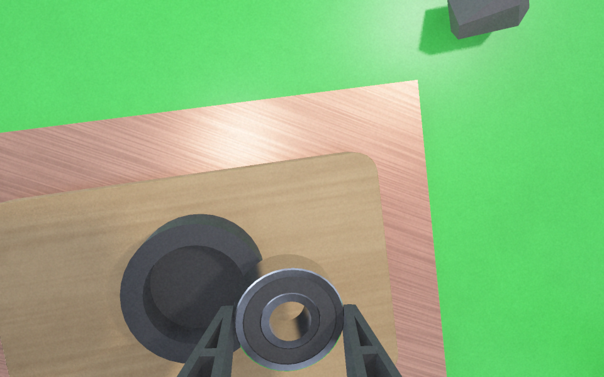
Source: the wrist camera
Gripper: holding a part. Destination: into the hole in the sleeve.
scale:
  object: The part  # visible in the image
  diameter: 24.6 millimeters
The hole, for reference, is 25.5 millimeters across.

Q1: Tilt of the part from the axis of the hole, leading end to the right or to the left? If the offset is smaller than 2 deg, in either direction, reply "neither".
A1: neither
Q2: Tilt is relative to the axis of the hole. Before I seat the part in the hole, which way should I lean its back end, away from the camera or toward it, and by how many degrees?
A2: Toward the camera, by 4 degrees.
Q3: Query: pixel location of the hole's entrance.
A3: (195, 295)
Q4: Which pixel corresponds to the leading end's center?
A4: (285, 302)
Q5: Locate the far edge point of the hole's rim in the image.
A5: (195, 343)
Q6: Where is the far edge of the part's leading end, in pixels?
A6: (284, 349)
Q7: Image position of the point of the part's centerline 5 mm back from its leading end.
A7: (287, 312)
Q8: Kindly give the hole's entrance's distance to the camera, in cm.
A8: 12.0 cm
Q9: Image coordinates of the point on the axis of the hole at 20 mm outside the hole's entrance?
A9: (186, 328)
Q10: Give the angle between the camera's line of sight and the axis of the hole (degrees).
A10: 20 deg
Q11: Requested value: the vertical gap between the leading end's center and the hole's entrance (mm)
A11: 7.2 mm
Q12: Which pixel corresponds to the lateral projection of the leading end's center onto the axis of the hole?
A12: (192, 305)
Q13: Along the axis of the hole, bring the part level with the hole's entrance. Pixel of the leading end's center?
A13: (282, 292)
